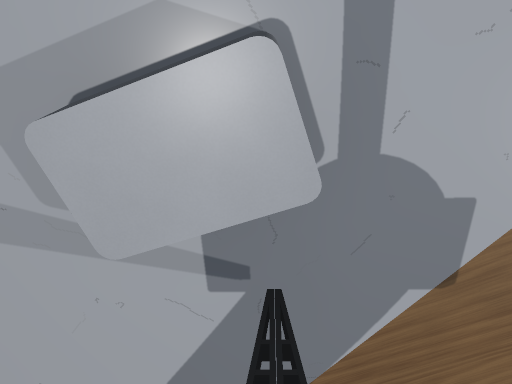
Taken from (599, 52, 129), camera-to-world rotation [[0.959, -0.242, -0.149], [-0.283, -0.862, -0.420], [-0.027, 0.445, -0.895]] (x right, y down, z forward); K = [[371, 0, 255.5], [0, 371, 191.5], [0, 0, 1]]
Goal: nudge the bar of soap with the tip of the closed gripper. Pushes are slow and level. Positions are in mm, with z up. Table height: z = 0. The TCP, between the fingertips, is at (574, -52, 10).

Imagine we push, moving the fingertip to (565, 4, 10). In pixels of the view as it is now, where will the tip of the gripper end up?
(208, 182)

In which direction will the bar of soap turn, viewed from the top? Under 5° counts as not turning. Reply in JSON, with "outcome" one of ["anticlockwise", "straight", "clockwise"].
{"outcome": "straight"}

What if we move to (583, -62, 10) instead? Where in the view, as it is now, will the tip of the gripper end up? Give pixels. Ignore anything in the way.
(301, 308)
